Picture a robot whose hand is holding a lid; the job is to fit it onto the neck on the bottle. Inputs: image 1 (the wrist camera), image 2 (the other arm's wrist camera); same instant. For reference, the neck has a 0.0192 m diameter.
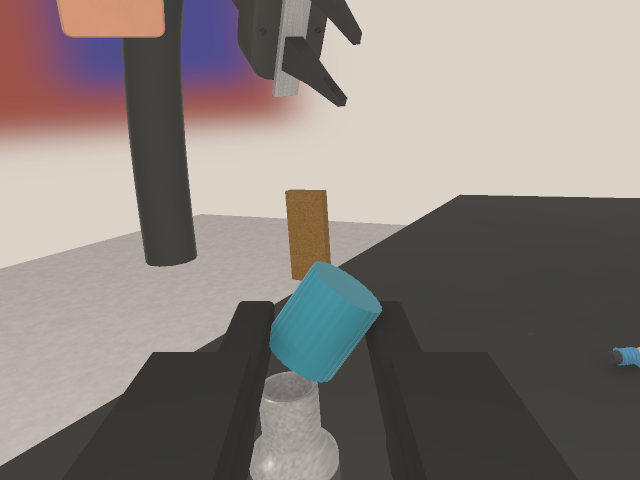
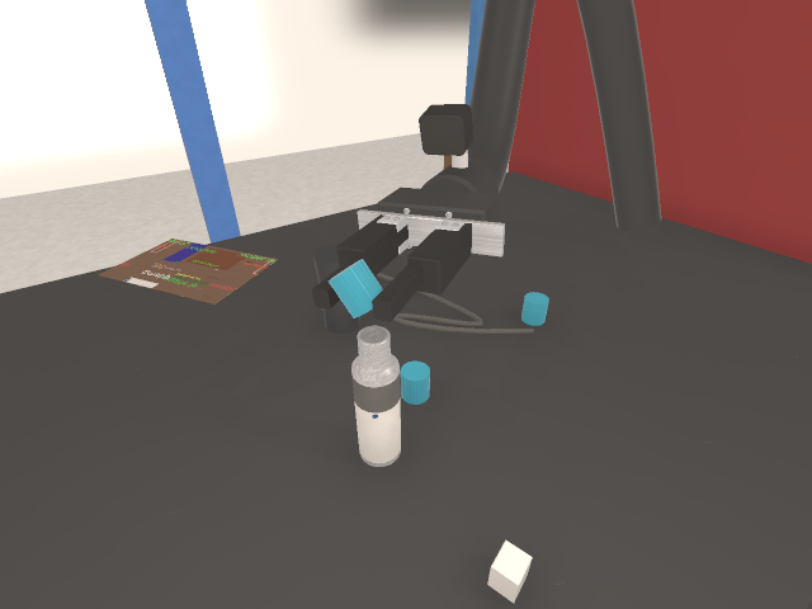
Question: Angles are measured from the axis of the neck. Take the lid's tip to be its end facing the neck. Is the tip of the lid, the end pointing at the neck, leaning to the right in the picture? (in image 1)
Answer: No
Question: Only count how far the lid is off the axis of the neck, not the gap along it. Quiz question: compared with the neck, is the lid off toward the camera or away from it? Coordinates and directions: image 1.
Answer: Toward it
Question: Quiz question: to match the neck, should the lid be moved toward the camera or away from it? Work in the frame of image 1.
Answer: Away from it
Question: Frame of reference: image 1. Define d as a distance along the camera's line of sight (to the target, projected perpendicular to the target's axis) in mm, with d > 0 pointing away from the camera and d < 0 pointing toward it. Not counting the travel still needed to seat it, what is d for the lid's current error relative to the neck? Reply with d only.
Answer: -7.1
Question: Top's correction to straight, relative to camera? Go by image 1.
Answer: 7° away from the camera.
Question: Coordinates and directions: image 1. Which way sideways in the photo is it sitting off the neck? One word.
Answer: right
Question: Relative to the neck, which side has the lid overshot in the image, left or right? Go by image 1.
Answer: Right
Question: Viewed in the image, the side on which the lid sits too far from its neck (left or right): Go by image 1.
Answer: Right
